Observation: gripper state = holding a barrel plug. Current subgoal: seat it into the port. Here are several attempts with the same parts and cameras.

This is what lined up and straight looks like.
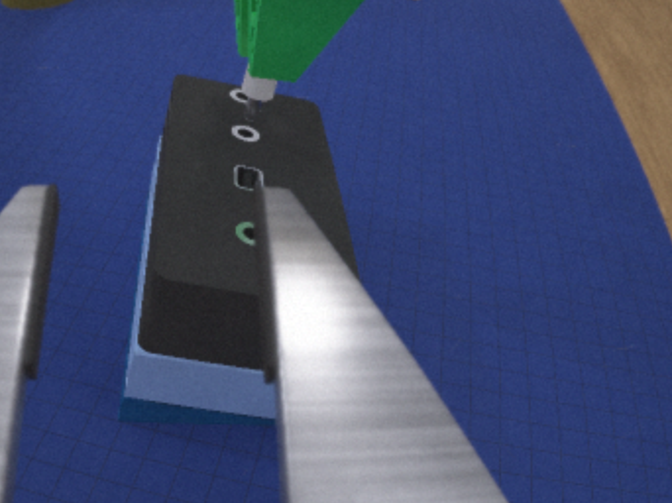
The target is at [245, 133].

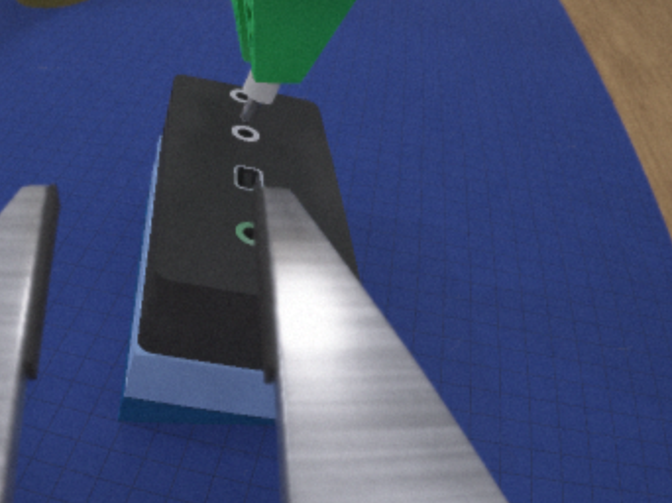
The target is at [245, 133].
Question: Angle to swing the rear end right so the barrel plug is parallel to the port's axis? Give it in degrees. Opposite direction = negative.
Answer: -8
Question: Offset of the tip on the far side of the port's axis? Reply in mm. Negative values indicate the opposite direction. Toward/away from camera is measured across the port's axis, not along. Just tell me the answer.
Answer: -1.4
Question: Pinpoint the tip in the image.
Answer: [246, 120]
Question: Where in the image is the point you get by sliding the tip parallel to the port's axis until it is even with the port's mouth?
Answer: [242, 134]

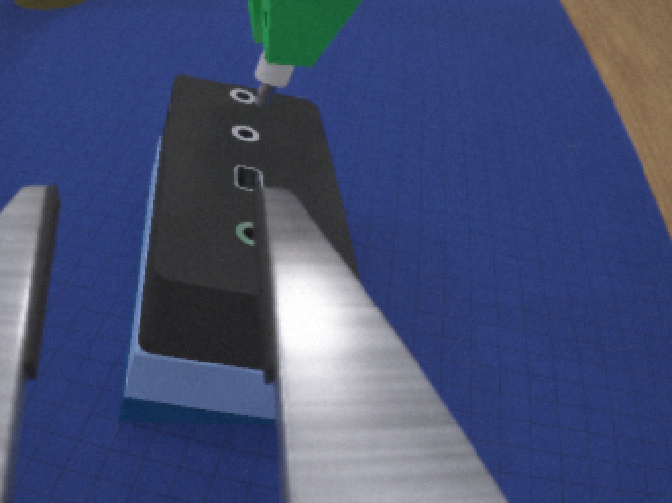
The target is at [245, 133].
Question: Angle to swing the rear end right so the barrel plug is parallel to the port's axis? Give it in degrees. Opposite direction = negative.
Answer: -4
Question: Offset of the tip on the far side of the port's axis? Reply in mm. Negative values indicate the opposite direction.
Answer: -2.9
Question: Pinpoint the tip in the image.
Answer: [261, 105]
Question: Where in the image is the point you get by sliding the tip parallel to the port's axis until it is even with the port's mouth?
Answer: [251, 139]

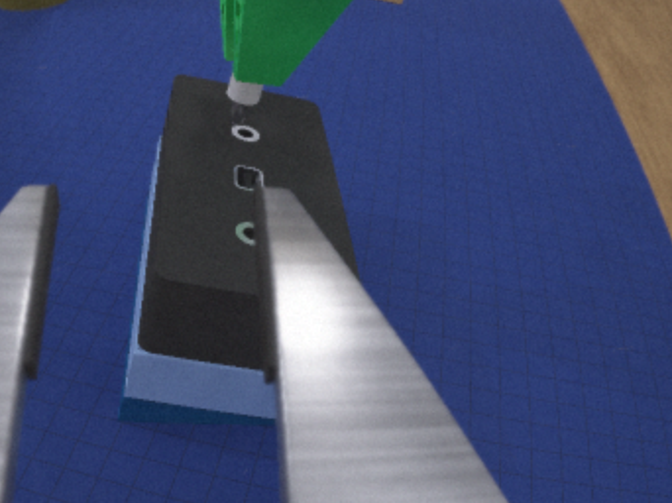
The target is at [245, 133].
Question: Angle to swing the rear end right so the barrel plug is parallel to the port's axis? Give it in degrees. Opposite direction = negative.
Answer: -1
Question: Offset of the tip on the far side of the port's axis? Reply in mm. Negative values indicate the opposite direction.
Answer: -1.9
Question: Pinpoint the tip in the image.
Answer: [235, 121]
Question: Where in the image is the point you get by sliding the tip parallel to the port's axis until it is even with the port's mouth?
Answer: [232, 132]

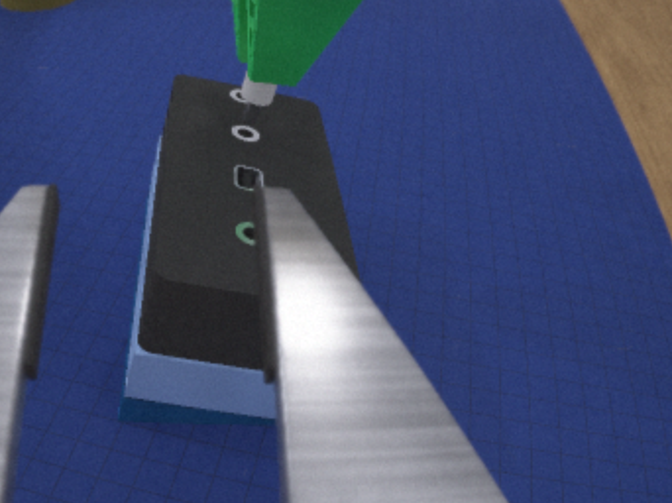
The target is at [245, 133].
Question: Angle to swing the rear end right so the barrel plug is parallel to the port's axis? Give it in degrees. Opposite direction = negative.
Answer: -1
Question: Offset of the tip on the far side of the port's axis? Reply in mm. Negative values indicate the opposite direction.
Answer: +0.1
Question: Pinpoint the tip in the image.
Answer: [248, 122]
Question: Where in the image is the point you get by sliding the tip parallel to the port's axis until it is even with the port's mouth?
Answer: [245, 133]

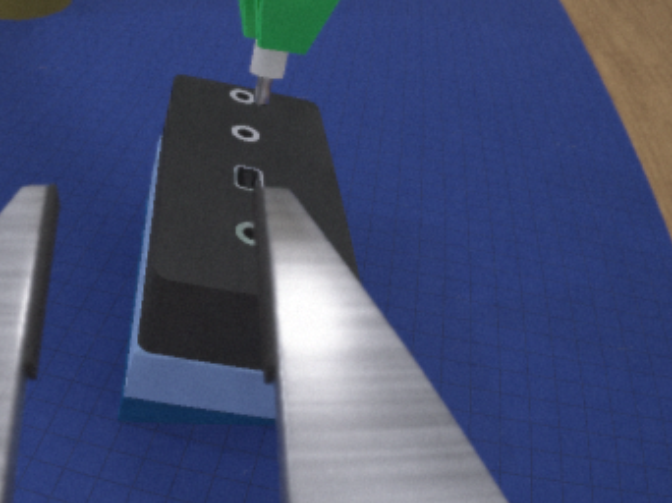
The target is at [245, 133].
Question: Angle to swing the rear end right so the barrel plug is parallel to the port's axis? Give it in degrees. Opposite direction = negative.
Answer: +4
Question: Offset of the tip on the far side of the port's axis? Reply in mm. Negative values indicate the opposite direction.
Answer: -6.1
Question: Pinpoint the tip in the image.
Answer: [260, 103]
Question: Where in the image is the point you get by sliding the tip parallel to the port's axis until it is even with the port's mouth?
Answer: [249, 142]

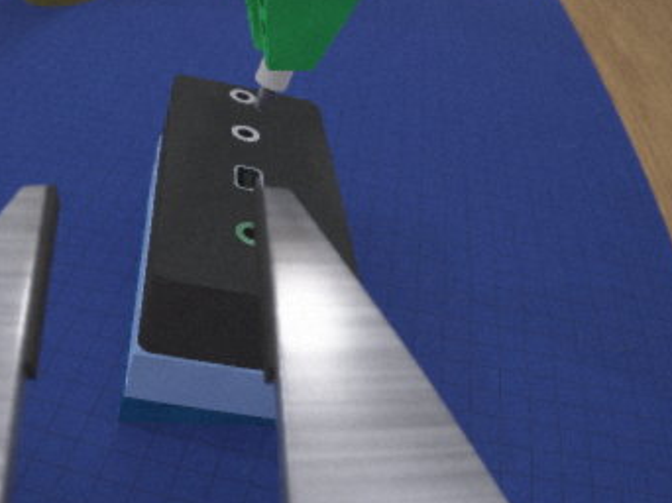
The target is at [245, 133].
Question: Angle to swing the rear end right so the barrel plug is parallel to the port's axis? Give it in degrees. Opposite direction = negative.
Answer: -7
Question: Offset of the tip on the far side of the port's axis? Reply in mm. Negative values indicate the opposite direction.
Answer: +1.2
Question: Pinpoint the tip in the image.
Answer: [259, 108]
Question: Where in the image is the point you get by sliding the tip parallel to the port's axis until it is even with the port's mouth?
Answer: [252, 133]

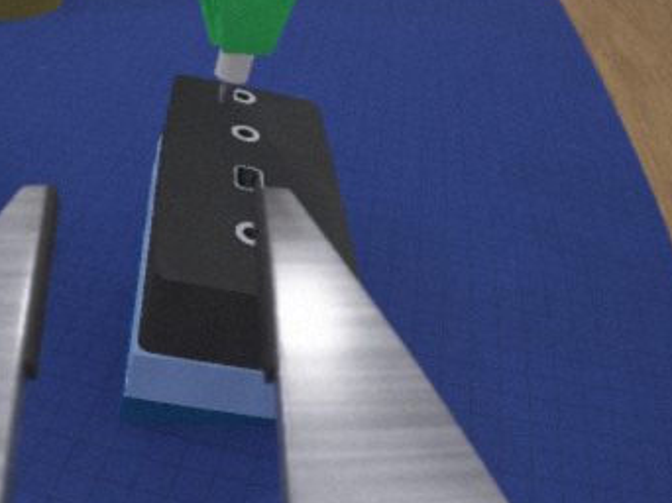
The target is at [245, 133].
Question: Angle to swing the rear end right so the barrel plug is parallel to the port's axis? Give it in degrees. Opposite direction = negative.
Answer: 0
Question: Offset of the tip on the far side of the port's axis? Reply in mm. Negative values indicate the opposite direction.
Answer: -3.2
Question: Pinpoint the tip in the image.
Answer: [224, 102]
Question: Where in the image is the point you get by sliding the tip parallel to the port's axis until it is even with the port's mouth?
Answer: [217, 129]
